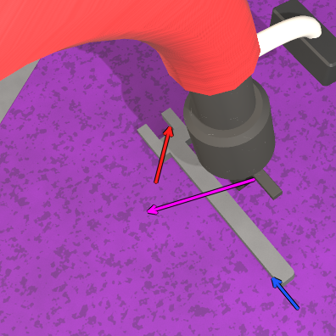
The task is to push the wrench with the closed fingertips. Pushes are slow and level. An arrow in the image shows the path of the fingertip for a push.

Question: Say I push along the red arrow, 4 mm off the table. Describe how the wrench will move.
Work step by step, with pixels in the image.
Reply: The push goes from (155, 182) to (169, 128).
In the image, it goes mostly up.
The center of mass is at (212, 189).
The push's line passes left of the center of mass.
Pushing up, left of the center of mass, turns it clockwise.
Answer: It slides, and turns clockwise by about 20° (seen from above).
